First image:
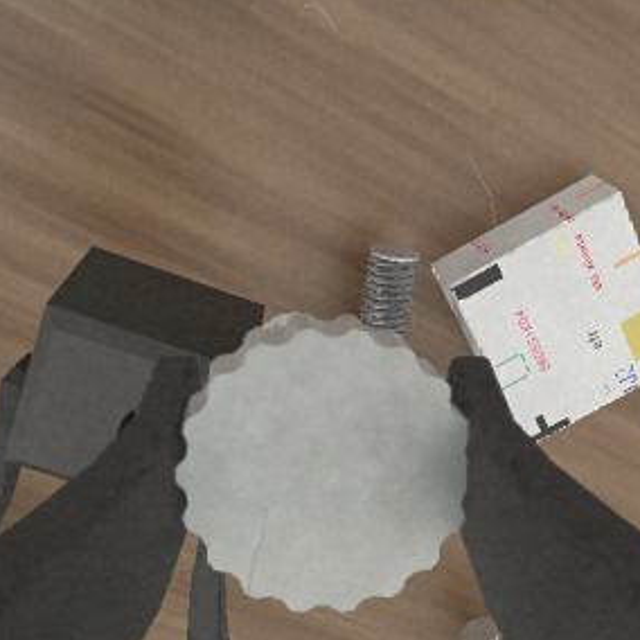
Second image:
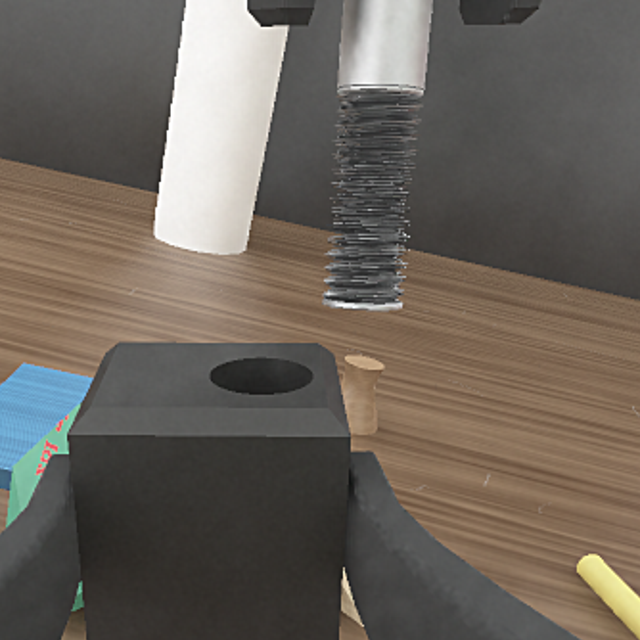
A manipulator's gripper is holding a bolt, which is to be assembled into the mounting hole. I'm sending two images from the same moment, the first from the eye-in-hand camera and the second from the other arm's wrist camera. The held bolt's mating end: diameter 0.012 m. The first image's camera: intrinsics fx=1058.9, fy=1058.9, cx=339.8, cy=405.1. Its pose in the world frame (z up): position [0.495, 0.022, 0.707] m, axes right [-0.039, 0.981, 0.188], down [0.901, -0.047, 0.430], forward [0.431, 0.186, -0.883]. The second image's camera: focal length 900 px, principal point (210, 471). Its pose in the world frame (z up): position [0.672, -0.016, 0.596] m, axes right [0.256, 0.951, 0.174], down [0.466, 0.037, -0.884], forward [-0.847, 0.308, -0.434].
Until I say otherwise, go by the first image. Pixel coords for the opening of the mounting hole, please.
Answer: (158, 441)
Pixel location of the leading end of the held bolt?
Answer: (293, 350)
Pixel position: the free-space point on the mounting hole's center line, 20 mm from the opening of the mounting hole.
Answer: (136, 503)
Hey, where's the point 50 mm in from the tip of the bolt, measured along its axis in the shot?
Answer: (321, 452)
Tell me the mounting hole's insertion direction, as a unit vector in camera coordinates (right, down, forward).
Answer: [0.00, -0.40, 0.92]
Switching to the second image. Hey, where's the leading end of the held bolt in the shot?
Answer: (362, 306)
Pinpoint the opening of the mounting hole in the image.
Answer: (261, 375)
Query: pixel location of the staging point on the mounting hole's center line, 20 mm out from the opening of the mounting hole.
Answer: (263, 212)
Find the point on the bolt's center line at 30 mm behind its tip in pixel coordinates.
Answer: (380, 83)
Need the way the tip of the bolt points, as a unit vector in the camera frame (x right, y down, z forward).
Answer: [-0.04, 0.95, 0.30]
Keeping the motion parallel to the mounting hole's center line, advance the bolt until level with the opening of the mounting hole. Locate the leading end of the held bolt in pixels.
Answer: (361, 321)
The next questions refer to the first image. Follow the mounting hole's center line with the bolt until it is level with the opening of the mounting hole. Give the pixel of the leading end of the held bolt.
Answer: (293, 345)
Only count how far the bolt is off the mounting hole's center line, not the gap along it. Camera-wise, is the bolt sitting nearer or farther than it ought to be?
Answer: nearer
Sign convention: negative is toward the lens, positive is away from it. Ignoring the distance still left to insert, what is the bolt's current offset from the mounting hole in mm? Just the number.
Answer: -21.0
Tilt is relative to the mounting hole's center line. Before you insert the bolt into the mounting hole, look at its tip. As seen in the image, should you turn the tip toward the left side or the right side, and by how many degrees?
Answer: The right side, 3.2 degrees
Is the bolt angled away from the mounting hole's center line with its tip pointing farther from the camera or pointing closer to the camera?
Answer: Farther
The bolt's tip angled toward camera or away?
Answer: away
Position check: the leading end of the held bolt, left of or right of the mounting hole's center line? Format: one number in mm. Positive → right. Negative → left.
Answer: 16.4
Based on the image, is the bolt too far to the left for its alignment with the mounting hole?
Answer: No
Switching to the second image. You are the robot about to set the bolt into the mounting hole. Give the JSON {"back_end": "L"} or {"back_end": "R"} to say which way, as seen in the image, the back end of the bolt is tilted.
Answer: {"back_end": "R"}
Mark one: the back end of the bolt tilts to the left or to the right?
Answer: right
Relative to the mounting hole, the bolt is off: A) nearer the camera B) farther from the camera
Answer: B
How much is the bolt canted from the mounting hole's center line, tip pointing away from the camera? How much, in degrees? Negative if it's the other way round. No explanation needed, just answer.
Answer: -9.9
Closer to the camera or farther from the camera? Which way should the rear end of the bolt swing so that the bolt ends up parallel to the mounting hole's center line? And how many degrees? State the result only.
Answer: Closer, 9.9 degrees
